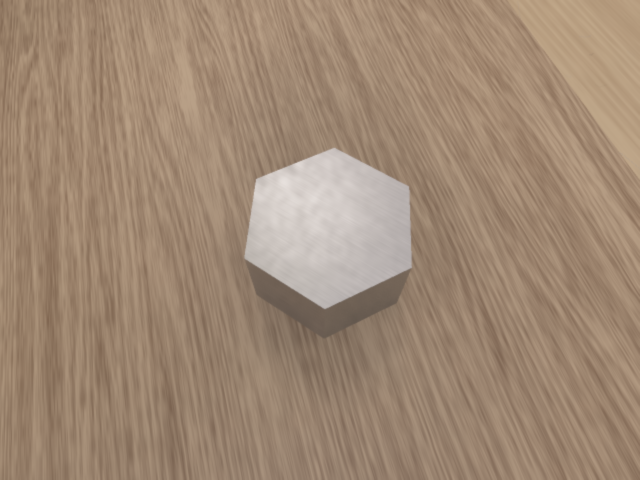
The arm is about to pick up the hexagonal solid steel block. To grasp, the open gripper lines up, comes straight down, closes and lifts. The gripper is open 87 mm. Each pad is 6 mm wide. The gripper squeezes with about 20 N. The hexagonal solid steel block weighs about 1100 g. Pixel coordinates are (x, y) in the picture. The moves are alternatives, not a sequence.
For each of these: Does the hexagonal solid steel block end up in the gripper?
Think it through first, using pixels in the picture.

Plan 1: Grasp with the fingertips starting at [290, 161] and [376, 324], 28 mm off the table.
Way in: clear.
The fingers overlap it by 12 mm from their tips.
Width at the pads: 65 mm
Once gripped, the pads press on it head-on.
Weight: about 1100 g
Center of mass: [329, 243], 0 mm horizontally from the middle of where it's gripped
The pads can hold that.
Answer: Yes.

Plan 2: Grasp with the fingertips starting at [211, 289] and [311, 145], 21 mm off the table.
Way in: clear.
The fingers overlap it by 18 mm from their tips.
They meet a corner or a slope.
That's too steep for friction to hold.
Answer: No.

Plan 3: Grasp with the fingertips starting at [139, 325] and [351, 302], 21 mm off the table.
Way in: a finger hits the hexagonal solid steel block at [353, 278].
Answer: No.

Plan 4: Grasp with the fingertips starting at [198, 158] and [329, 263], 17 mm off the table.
Way in: a finger hits the hexagonal solid steel block at [334, 234].
Answer: No.

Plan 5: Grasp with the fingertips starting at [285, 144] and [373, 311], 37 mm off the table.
Way in: clear.
The fingers overlap it by 3 mm from their tips.
Width at the pads: 65 mm
Once gripped, the pads press on it head-on.
Weight: about 1100 g
Center of mass: [329, 243], 1 mm horizontally from the middle of where it's gripped
The pads can hold that.
Answer: Yes.
